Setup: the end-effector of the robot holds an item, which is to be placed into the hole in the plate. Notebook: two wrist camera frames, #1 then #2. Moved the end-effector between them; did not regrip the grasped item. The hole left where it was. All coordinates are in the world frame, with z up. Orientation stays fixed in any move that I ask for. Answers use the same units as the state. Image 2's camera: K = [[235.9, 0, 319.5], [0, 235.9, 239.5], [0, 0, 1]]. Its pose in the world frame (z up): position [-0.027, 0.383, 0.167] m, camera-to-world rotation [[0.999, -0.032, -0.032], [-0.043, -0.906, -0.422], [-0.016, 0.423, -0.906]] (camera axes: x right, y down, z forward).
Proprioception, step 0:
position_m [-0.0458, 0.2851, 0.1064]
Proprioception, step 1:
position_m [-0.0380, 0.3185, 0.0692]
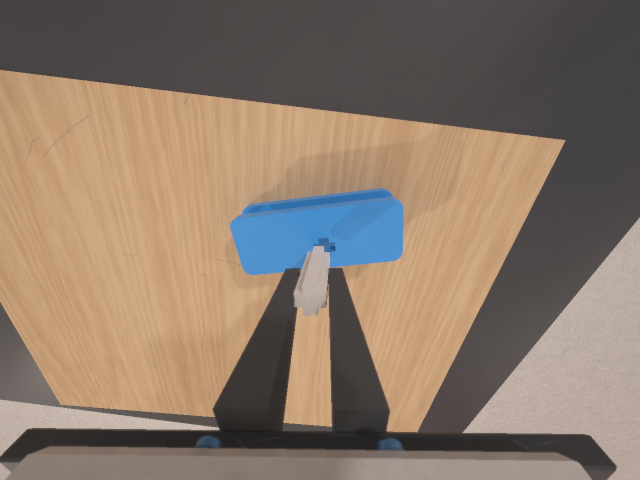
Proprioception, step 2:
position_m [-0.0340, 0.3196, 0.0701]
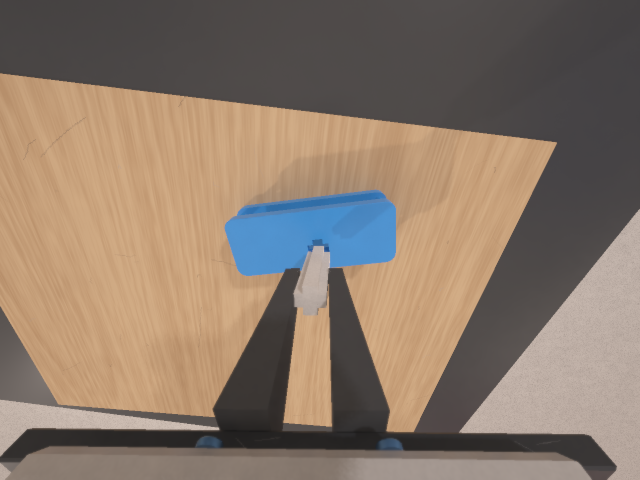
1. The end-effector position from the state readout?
[-0.0340, 0.3196, 0.0701]
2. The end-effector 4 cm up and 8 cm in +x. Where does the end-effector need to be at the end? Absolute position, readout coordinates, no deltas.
[0.0460, 0.3196, 0.1101]
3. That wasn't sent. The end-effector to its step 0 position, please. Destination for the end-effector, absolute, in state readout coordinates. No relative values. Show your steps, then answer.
Now at [-0.0340, 0.3196, 0.0701]
Move by [-0.0118, -0.0345, 0.0363]
x: -0.0340 - 0.0118 = -0.0458
y: 0.3196 - 0.0345 = 0.2851
z: 0.0701 + 0.0363 = 0.1064
Answer: [-0.0458, 0.2851, 0.1064]
